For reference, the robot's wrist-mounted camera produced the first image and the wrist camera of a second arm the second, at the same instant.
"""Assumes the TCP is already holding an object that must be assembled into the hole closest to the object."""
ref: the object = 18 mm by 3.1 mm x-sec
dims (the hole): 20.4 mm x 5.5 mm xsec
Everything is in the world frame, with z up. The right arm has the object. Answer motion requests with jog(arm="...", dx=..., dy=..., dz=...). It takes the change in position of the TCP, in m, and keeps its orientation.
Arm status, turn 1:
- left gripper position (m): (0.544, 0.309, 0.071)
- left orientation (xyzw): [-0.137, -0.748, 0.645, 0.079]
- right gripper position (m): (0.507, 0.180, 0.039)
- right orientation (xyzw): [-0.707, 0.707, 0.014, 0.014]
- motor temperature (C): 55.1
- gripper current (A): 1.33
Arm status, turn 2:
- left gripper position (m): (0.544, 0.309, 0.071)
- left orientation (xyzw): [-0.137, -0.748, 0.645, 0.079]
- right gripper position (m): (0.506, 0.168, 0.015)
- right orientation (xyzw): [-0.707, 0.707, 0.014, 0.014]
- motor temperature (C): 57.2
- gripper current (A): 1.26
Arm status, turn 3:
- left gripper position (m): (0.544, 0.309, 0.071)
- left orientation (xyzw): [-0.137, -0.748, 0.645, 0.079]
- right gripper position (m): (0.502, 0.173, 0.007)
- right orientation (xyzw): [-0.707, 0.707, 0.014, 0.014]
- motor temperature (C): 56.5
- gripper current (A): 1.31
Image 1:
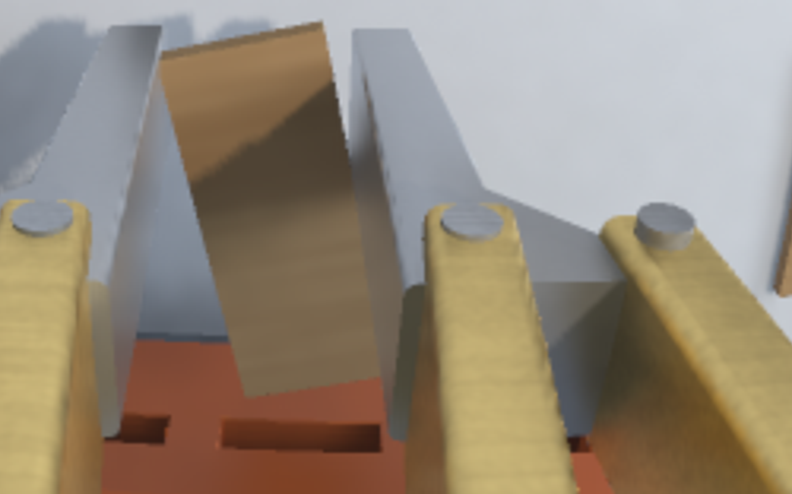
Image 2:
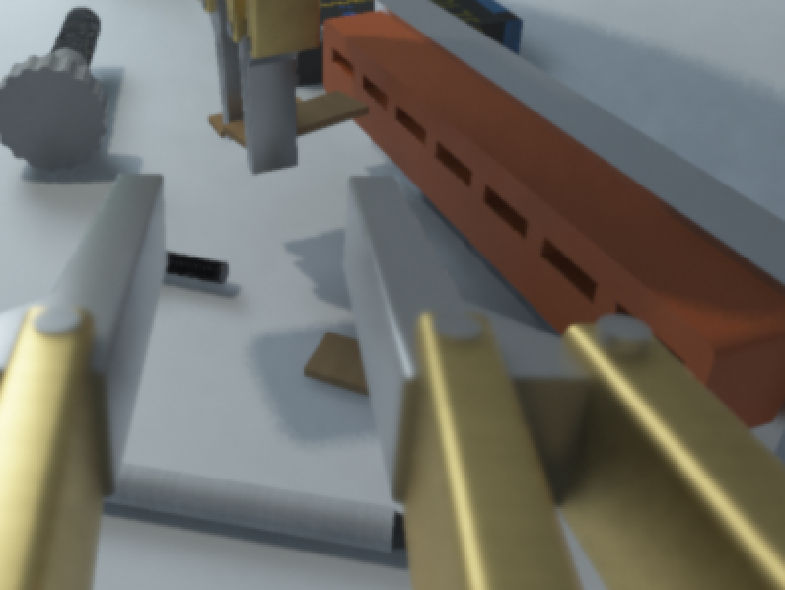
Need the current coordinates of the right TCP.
(0.502, 0.173, 0.007)
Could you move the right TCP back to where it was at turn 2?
jog(arm="right", dx=0.004, dy=-0.005, dz=0.008)
